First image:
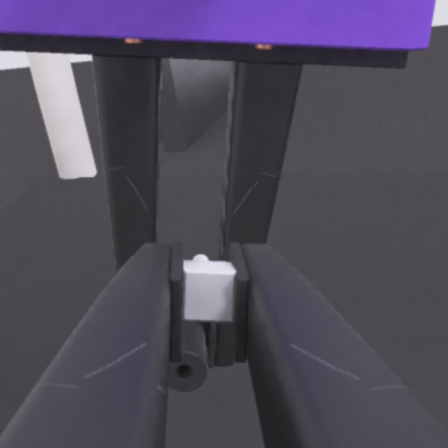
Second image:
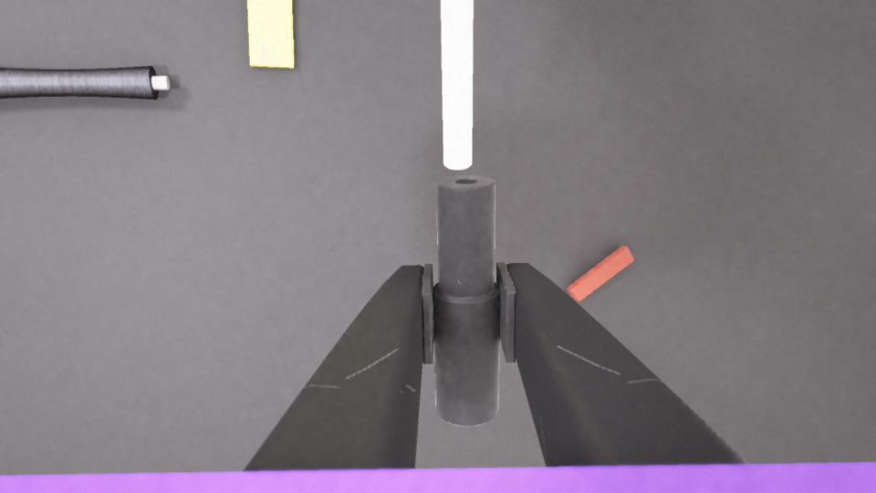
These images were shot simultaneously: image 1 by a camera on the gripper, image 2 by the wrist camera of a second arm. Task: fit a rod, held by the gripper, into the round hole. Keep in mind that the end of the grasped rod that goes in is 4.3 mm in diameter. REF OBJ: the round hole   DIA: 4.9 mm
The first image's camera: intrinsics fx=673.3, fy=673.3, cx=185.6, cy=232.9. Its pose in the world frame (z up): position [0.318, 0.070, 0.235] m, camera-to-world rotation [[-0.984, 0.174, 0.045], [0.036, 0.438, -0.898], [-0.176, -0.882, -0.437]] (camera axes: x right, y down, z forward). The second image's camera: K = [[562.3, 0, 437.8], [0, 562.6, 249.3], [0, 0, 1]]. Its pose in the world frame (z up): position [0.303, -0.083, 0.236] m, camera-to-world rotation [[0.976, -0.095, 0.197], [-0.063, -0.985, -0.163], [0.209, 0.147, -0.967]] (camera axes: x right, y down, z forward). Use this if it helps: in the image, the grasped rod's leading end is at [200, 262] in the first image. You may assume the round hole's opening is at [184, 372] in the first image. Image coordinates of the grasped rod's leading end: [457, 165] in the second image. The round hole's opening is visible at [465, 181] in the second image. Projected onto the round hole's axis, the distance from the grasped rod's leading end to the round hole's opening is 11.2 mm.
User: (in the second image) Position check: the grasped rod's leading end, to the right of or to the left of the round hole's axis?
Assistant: Left

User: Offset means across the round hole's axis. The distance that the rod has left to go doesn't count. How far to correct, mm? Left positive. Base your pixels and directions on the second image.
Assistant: -1 mm
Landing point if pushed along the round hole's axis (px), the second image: [458, 234]
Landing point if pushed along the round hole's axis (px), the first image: [199, 249]
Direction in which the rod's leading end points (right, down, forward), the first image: [-0.01, -0.08, 1.00]
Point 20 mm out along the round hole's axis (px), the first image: [184, 407]

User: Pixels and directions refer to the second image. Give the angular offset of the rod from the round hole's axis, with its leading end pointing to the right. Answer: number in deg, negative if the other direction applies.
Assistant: 0
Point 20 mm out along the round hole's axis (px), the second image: [465, 88]

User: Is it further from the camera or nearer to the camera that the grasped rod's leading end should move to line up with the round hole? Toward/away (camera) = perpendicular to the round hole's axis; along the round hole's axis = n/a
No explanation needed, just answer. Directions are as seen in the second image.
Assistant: Further

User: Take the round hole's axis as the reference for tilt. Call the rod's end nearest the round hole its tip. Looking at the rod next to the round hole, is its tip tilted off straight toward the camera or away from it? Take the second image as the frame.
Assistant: Its tip is tilted off away from the camera.

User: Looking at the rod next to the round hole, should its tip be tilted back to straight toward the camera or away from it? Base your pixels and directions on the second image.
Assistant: Its tip should be tilted back toward the camera.
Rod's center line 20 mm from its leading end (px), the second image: [457, 27]
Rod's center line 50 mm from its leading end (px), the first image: [208, 296]
